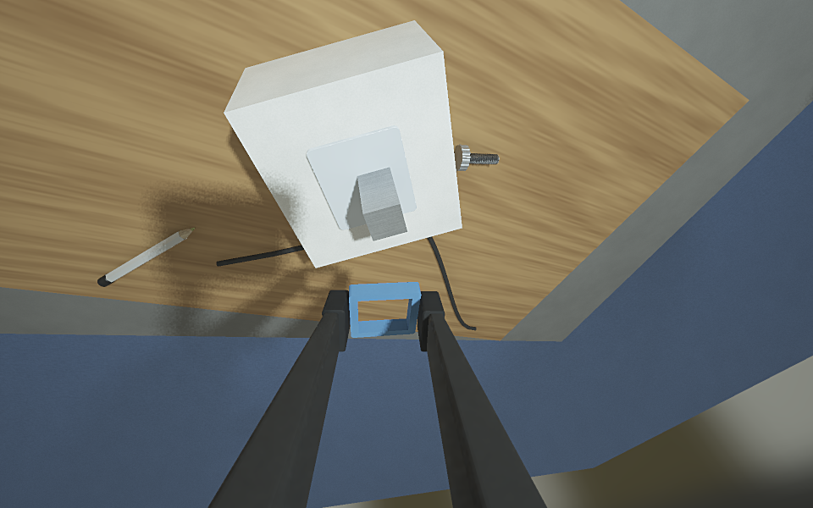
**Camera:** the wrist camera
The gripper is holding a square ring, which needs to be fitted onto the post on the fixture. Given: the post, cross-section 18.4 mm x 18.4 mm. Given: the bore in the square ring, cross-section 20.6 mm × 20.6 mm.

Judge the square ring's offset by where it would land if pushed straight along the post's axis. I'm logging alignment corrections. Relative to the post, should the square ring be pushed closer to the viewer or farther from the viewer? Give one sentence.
It should be pushed closer to the viewer.
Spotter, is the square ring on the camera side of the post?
No
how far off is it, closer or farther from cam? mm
farther, 4.3 mm
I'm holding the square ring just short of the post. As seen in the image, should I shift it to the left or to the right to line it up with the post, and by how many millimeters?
To the right, 8.1 mm
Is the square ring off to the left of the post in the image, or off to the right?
It's off to the left.
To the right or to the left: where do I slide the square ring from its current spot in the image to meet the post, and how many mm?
To the right, 8.1 mm
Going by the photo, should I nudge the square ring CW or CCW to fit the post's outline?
Nudge it 16° CCW.
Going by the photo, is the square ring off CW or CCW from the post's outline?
It's off 16° CW.
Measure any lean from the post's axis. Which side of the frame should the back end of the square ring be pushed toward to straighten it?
Right
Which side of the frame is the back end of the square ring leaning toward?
Left
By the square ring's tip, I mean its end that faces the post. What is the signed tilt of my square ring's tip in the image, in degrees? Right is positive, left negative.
3°
